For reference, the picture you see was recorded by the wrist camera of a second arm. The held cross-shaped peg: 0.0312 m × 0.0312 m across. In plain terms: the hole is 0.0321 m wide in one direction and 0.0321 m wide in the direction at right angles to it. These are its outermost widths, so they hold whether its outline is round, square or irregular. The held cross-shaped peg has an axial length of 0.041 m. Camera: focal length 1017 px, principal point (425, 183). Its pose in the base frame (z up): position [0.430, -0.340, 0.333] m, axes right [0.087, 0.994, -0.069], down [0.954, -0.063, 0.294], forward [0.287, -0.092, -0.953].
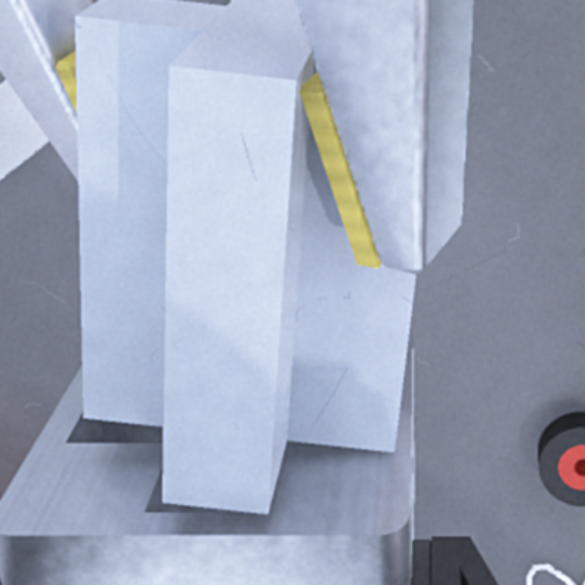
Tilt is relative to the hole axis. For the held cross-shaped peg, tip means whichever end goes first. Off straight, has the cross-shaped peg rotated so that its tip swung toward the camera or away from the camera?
Away from the camera
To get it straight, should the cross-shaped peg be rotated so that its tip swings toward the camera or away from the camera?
Toward the camera
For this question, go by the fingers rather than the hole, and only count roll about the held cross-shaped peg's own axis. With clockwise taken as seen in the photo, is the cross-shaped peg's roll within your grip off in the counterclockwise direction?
Yes
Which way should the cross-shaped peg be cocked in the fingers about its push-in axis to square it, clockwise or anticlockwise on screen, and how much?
clockwise, 32.1°
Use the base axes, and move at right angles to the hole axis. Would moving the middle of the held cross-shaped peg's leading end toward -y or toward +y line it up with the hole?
-y
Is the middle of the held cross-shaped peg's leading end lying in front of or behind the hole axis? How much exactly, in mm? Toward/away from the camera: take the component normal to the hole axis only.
in front, 2.3 mm
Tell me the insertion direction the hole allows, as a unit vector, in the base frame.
[0.99, -0.09, -0.07]
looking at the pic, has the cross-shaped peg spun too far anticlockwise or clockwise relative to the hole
clockwise
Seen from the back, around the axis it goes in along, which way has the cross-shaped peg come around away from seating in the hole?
Clockwise
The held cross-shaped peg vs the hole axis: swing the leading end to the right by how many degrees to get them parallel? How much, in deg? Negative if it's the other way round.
+5.9
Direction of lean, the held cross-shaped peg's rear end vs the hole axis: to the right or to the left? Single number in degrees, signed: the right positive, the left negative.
+5.9
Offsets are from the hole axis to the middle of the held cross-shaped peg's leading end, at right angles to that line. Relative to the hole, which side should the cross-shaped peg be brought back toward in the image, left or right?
Left
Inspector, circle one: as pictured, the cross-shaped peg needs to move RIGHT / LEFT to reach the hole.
Left
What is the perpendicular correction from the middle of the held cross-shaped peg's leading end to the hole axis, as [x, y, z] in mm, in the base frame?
[-0.3, -2.3, -1.7]
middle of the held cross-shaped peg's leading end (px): (248, 407)
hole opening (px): (232, 413)
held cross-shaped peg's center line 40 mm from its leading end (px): (268, 33)
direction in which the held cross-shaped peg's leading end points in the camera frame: [-0.11, 0.92, 0.38]
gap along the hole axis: 2.0 mm
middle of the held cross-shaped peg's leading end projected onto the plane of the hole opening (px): (249, 423)
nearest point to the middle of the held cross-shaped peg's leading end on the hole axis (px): (231, 397)
